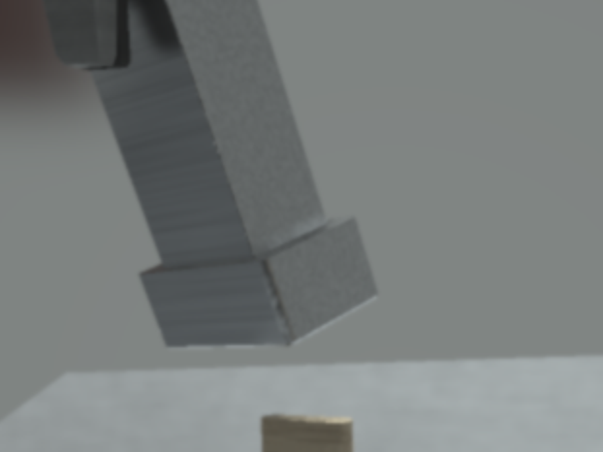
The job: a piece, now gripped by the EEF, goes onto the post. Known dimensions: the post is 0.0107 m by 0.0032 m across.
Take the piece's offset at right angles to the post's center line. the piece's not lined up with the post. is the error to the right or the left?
to the left
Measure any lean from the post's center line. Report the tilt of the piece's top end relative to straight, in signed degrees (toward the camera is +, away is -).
+8.1°
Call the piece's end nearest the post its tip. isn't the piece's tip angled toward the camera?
no
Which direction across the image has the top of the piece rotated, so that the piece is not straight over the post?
Left
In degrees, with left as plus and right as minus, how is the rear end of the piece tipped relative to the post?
+16.1°
